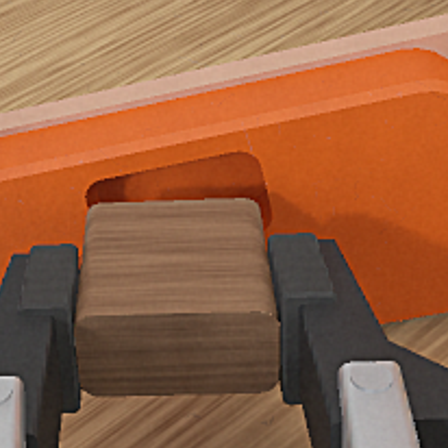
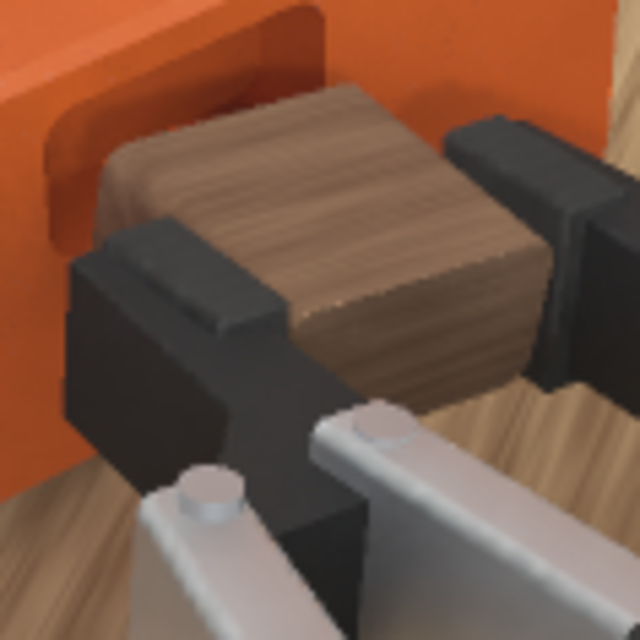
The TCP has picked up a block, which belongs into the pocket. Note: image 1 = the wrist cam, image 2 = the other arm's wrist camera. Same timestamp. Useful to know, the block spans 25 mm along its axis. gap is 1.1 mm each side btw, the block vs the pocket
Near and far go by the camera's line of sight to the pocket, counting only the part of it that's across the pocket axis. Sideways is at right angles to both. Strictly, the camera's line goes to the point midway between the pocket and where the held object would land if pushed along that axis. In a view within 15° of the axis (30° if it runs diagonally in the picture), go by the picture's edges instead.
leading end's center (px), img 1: (174, 238)
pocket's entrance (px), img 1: (179, 207)
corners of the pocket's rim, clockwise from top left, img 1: (79, 184), (256, 147), (276, 230), (107, 263)
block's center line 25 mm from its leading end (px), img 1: (177, 353)
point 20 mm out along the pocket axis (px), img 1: (182, 287)
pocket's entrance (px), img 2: (189, 131)
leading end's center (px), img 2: (227, 184)
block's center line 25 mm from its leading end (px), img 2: (407, 349)
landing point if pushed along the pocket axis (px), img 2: (178, 140)
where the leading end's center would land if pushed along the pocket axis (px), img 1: (173, 211)

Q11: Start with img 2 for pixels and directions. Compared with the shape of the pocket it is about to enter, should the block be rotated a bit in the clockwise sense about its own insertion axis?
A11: No

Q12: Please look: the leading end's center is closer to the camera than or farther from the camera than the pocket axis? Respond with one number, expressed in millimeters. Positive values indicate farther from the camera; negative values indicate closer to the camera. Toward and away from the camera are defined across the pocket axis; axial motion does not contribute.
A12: -0.2

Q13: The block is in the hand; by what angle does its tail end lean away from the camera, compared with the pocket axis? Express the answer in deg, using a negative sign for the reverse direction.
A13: 0

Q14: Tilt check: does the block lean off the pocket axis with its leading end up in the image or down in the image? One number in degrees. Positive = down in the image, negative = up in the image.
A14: 0

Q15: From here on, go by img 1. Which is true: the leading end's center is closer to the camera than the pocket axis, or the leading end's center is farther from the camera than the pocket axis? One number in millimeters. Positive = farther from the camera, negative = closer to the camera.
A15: +0.7
